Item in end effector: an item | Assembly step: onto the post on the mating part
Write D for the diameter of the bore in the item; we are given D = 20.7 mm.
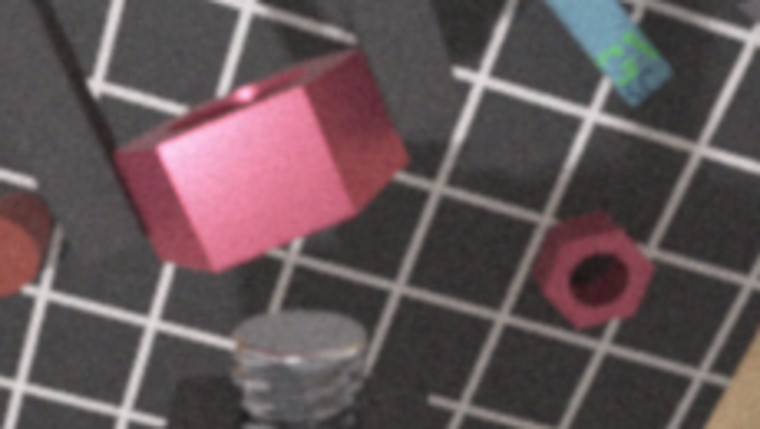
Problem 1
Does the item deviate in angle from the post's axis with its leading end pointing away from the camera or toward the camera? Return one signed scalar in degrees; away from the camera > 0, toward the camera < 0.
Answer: 1
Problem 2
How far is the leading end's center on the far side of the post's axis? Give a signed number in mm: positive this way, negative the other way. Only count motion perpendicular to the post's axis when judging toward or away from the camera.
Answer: -2
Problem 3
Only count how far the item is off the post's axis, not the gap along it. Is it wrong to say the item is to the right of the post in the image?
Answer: Yes
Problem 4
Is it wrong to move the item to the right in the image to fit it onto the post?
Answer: No
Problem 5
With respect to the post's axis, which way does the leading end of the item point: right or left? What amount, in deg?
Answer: Right, 23 degrees
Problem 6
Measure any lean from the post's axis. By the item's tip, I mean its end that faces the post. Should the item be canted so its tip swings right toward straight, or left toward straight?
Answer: Left
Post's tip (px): (299, 330)
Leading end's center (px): (285, 213)
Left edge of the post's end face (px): (236, 331)
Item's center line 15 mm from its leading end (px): (241, 114)
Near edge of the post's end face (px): (300, 353)
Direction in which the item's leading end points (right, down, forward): [0.39, 0.90, 0.21]
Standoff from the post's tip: 18 mm
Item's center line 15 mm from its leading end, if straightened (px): (284, 105)
